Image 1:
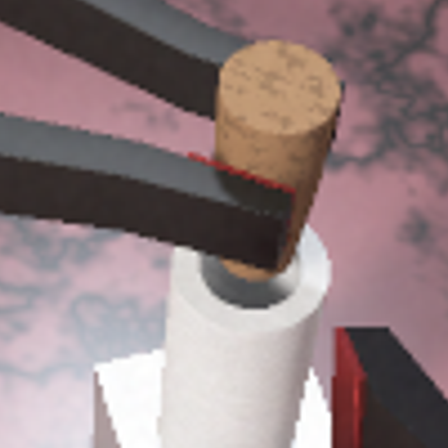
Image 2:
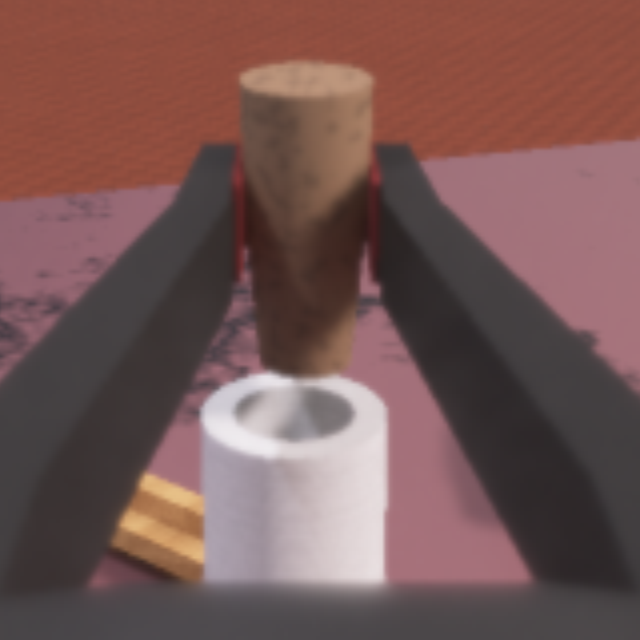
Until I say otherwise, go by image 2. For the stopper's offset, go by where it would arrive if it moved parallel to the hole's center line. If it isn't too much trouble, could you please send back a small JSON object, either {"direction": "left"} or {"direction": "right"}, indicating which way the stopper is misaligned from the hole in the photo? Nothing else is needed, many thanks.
{"direction": "right"}
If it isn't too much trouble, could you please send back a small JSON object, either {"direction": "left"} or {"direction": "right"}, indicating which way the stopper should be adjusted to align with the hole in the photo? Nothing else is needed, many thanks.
{"direction": "left"}
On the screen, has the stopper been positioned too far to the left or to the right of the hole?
It has been positioned too far to the right.
